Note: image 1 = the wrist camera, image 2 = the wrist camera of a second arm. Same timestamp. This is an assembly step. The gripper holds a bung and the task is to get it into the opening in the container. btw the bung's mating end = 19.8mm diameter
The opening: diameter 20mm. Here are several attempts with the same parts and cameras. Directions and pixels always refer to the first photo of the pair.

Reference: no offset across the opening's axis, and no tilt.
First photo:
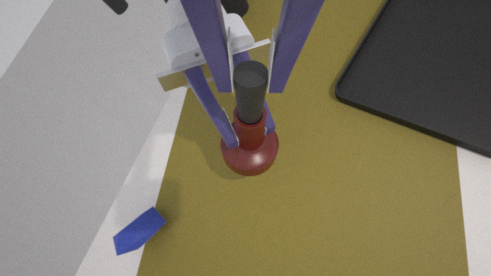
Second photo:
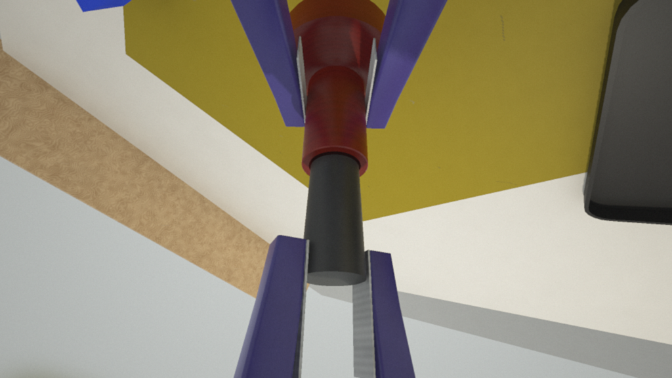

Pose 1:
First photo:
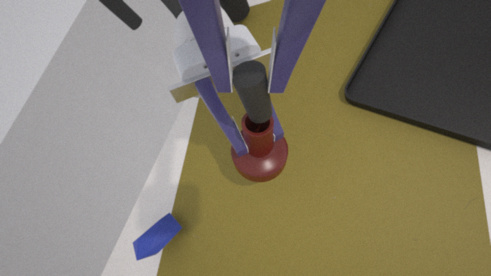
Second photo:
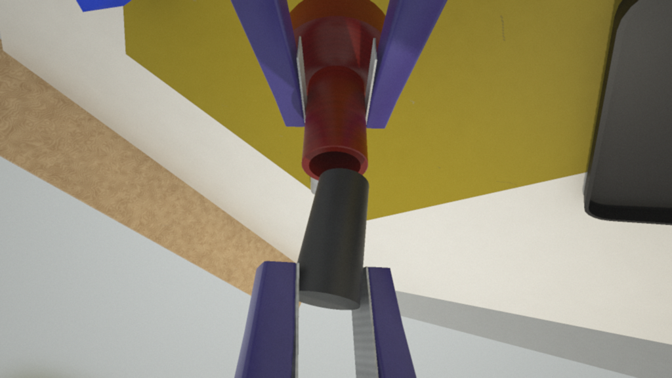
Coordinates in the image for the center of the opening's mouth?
(257, 121)
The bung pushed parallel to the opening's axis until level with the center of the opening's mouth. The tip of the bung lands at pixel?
(260, 118)
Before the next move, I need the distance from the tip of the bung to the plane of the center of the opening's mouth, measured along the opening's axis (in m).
0.008 m

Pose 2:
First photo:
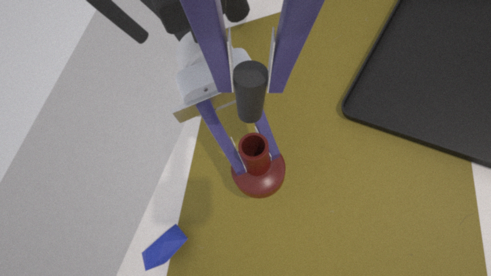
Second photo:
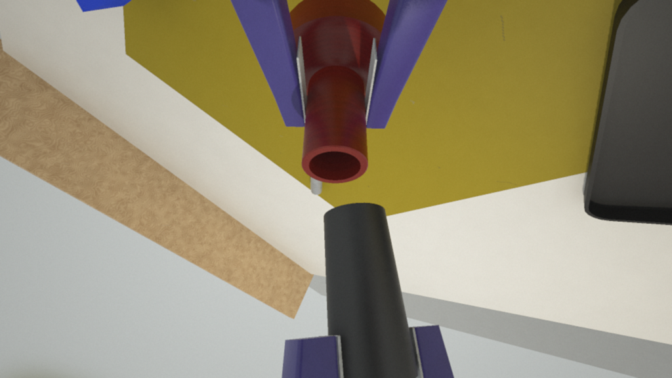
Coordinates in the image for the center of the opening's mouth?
(253, 145)
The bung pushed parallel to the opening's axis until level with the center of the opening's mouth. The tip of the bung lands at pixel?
(253, 130)
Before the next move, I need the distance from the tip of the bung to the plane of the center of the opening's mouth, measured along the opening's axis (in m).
0.026 m
